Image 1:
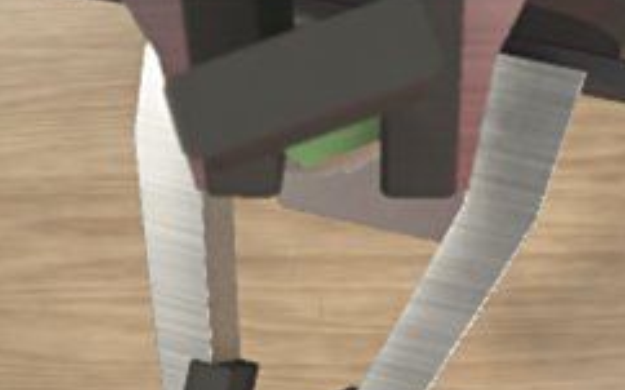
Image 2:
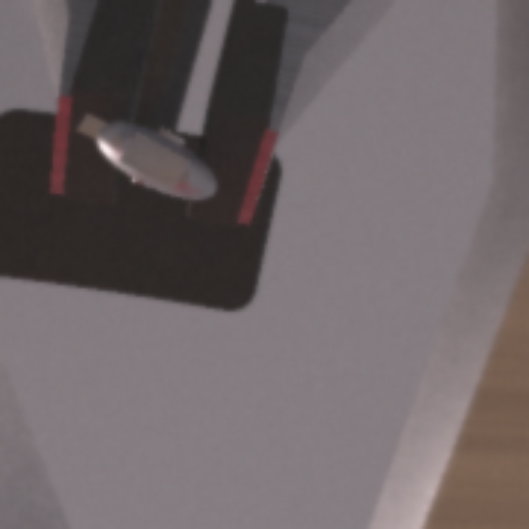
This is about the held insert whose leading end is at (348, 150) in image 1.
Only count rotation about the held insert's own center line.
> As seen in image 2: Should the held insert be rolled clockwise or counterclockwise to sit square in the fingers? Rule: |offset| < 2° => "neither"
counterclockwise
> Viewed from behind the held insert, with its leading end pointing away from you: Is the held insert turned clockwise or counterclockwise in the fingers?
counterclockwise
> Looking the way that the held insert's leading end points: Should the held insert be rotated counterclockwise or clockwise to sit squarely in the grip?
clockwise
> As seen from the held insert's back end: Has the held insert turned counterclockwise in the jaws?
yes
